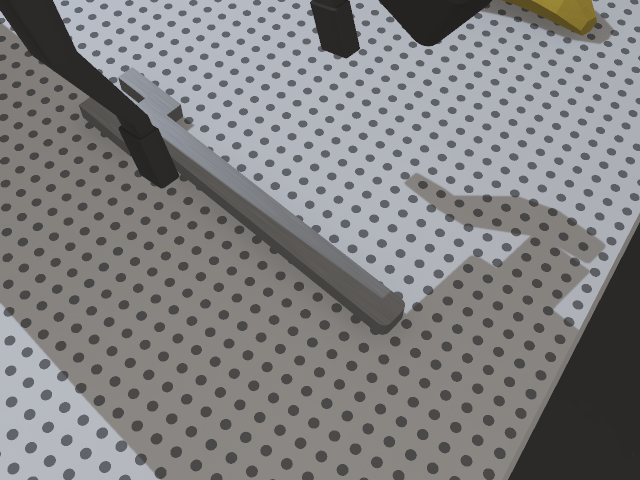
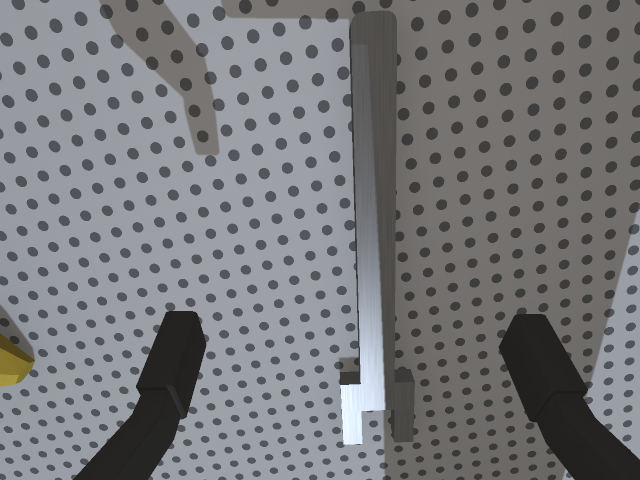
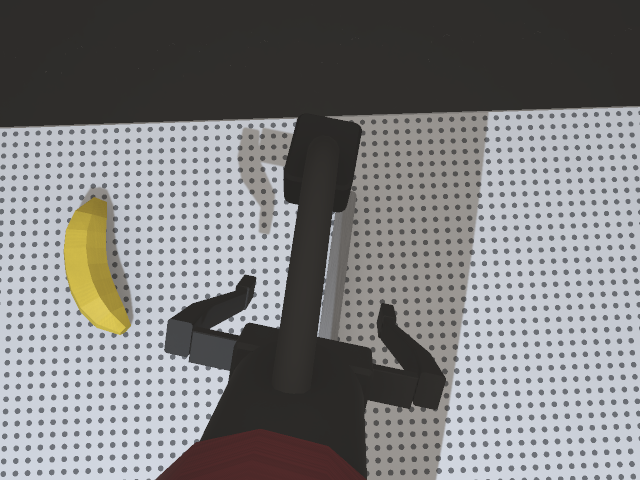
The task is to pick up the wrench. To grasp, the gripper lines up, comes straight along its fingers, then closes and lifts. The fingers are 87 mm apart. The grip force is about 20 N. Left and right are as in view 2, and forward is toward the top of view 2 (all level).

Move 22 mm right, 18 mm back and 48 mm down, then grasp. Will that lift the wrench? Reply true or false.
true
